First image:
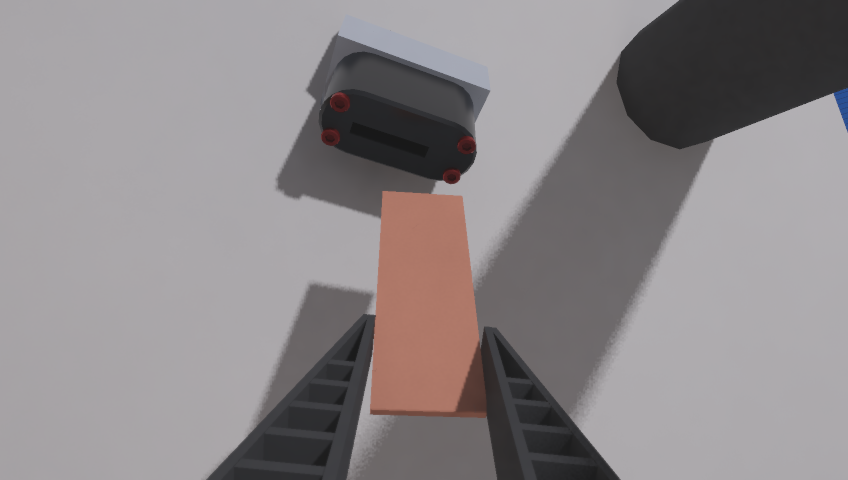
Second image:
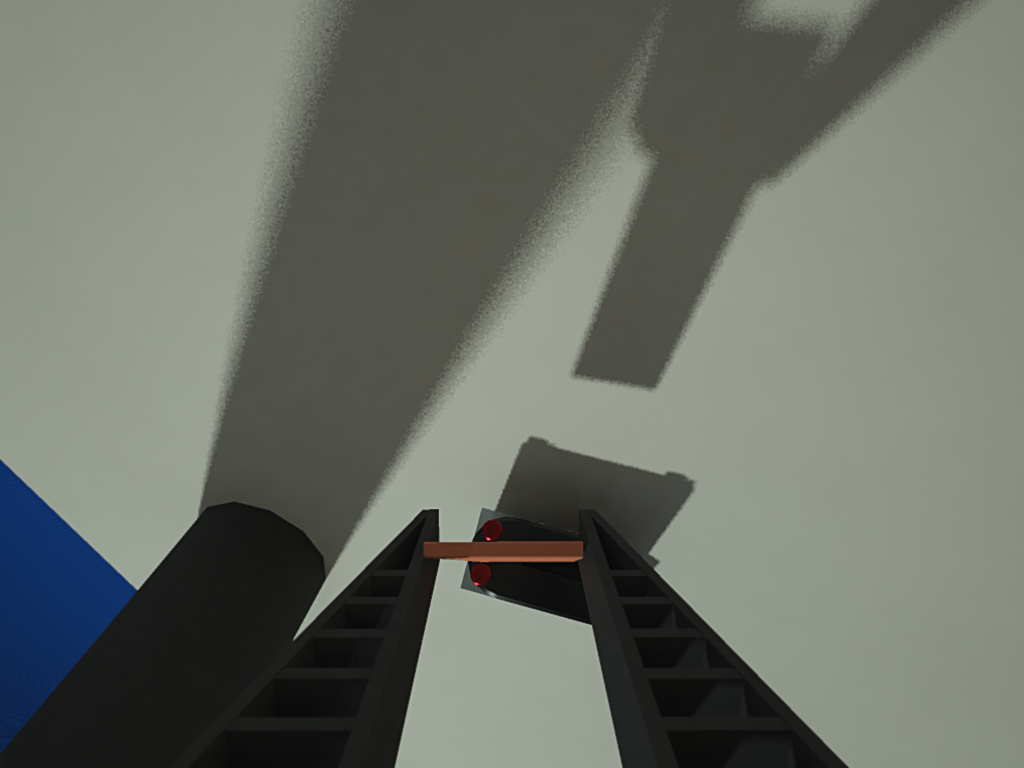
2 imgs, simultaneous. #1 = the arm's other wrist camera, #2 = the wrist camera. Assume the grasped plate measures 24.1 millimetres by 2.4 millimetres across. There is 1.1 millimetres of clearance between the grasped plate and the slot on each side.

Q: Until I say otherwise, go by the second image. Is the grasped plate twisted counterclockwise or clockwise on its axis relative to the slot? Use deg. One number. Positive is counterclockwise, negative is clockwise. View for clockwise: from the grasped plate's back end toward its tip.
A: +15
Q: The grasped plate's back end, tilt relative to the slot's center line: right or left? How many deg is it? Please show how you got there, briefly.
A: Tip at [526, 557]
50 mm back along its center line: [512, 552]
If it were straight, that would be at [527, 556]
The difference has a component of 14.5 px left
At about 5.47 px/mm, that's 14.5 / 5.47 = 2.7 mm
Its back end leans asin(2.7 / 50) = 3° that way, so its tip points right
Final answer: 3° left
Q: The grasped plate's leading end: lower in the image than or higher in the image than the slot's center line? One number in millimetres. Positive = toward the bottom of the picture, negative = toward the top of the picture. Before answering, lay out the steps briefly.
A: Tip at [526, 557], slot at [567, 569]
Gap along the axis ≈ 23.9 mm
Pushed straight in, it lands at [526, 557]
Its miss has a component of 12.1 px toward the top of the picture
Scale that way ≈ 3.52 px/mm
Offset = 12.1 / 3.52 = 3.4 mm
Final answer: -3.4
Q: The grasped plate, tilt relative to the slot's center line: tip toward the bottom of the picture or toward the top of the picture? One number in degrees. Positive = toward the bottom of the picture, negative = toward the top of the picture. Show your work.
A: Tip at [526, 557]
50 mm back along its center line: [512, 552]
If it were straight, that would be at [527, 556]
The difference has a component of 3.9 px toward the top of the picture
At about 5.67 px/mm, that's 3.9 / 5.67 = 0.7 mm
Its back end leans asin(0.7 / 50) = 1° that way, so its tip points toward the bottom of the picture
Final answer: +1
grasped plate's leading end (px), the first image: [422, 196]
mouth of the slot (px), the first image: [389, 140]
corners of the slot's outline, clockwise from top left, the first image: [352, 121], [429, 147], [424, 158], [349, 133]
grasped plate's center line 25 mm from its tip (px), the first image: [424, 254]
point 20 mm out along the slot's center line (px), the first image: [384, 175]
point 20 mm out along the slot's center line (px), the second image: [572, 570]
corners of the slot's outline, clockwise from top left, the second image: [525, 549], [612, 573], [609, 588], [521, 565]
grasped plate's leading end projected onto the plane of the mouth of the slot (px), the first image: [424, 152]
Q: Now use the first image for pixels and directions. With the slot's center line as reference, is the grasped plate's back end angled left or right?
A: right
